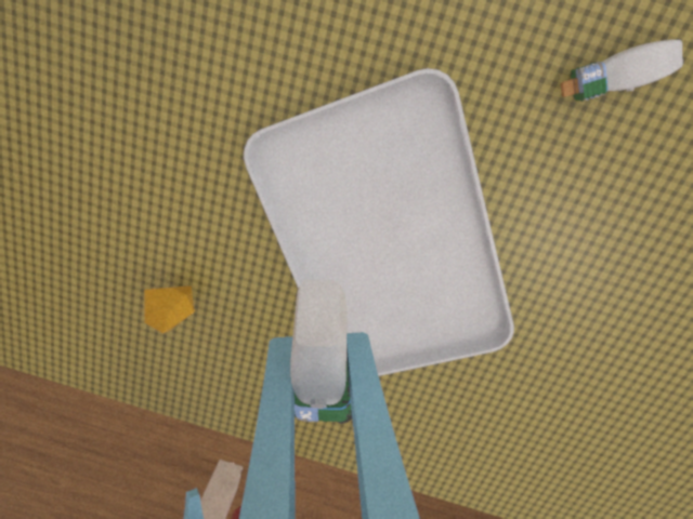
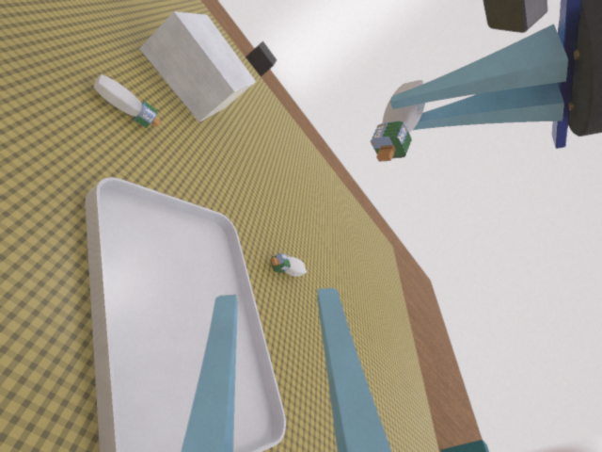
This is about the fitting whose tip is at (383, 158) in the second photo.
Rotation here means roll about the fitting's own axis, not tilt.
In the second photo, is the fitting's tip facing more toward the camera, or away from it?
toward

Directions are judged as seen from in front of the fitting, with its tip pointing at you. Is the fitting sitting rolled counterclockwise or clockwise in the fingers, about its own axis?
counterclockwise

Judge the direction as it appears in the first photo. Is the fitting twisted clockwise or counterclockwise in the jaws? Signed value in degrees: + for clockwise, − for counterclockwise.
5.9

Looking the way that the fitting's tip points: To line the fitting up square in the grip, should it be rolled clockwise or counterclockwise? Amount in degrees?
5.9° counterclockwise
